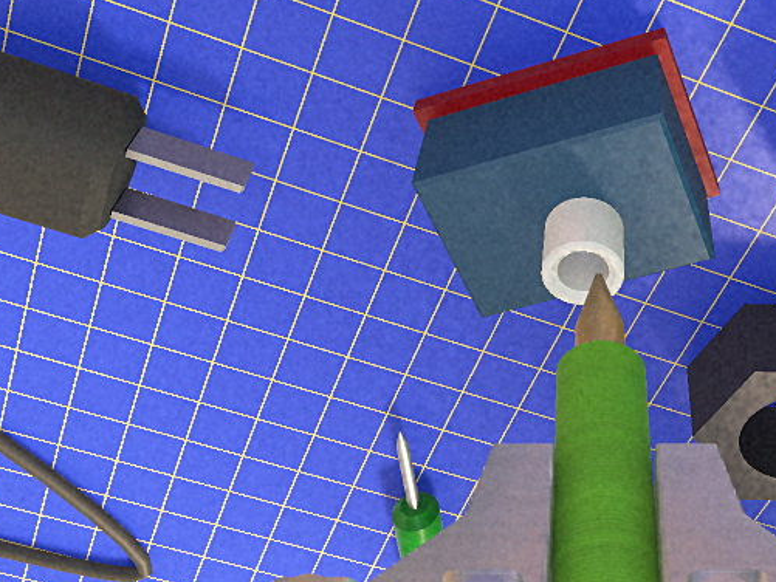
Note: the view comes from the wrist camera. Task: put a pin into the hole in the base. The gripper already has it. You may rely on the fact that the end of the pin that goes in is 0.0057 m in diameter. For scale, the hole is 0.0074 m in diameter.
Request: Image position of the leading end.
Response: (598, 275)
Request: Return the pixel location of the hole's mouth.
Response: (582, 275)
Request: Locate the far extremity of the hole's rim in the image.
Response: (582, 295)
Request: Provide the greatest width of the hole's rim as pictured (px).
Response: 52
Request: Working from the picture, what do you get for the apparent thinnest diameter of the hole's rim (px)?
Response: 40
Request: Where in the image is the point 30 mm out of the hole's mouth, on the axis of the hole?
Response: (578, 445)
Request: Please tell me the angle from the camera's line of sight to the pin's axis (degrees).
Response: 44
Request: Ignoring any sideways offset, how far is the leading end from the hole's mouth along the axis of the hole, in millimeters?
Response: 13.3 mm
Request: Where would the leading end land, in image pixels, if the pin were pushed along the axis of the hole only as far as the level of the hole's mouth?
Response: (599, 210)
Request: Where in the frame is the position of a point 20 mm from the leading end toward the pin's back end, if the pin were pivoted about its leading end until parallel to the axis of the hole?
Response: (597, 397)
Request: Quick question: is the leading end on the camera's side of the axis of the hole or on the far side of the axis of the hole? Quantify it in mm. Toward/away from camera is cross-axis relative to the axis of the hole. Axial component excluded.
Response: 11.4 mm to the camera's side
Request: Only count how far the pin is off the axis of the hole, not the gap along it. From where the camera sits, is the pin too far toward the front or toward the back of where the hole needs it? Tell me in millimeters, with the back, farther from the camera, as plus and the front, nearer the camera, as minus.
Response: -11.4 mm
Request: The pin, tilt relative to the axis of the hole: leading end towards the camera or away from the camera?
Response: Towards
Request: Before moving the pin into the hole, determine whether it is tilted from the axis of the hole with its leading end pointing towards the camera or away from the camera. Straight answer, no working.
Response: Towards
